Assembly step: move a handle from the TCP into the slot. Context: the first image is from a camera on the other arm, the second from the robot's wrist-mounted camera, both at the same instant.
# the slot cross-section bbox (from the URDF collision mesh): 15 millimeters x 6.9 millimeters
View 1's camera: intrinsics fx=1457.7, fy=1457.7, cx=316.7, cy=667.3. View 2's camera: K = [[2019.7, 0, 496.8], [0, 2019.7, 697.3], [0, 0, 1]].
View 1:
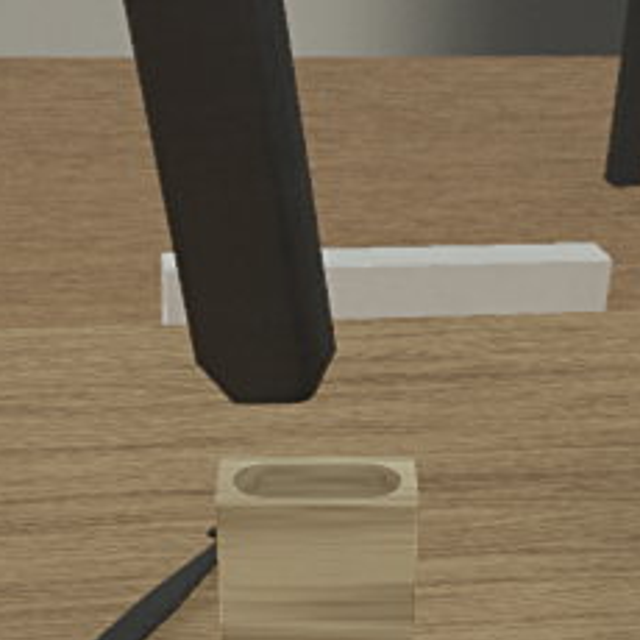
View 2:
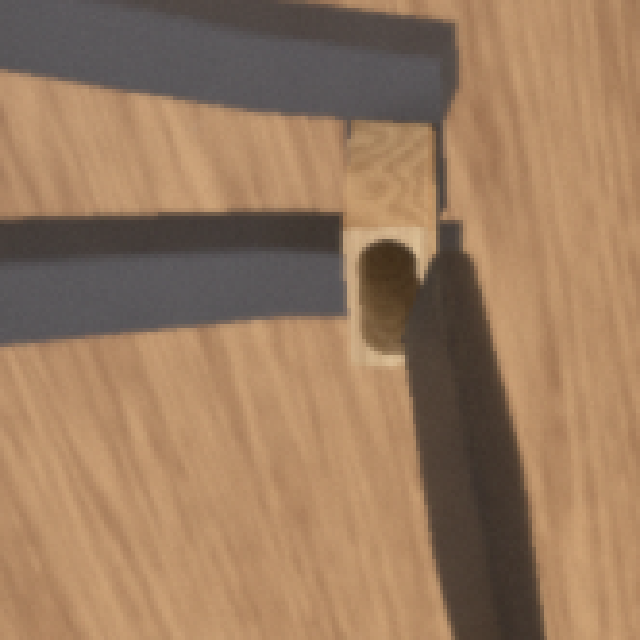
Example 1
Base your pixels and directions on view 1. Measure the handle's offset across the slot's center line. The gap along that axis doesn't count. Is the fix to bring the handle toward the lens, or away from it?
Toward the lens, 5.5 mm.
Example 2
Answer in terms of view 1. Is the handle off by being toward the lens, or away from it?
Away from the lens, 5.5 mm.
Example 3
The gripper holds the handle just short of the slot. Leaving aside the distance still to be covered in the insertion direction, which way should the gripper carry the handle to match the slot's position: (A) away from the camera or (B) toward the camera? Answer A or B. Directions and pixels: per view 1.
B
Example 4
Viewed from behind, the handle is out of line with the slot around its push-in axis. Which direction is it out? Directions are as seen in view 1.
Clockwise
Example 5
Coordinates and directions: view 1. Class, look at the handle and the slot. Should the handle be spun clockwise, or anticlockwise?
anticlockwise
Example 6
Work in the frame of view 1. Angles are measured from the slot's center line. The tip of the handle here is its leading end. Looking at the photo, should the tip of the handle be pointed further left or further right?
It should be pointed further left.
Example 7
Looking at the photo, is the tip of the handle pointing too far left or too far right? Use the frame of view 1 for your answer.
It's pointing too far right.
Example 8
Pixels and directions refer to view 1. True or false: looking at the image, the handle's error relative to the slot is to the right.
False
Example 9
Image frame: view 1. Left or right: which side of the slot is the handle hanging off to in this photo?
left
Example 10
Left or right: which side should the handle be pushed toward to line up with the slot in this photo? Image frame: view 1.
right
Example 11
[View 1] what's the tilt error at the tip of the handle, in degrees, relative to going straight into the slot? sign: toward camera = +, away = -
+5°
